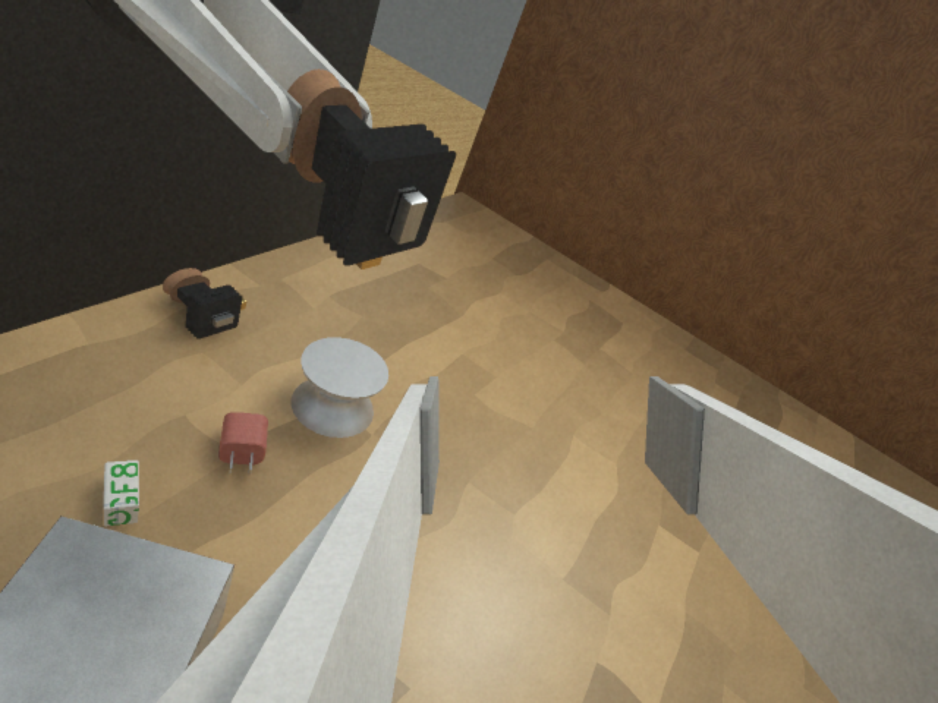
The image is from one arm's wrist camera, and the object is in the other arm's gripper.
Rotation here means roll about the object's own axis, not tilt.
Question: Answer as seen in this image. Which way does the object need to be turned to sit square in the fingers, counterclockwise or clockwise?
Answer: Clockwise
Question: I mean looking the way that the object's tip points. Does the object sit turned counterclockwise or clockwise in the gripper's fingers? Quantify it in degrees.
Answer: Clockwise, 7°
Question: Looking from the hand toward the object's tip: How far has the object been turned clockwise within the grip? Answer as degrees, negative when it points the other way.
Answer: 7
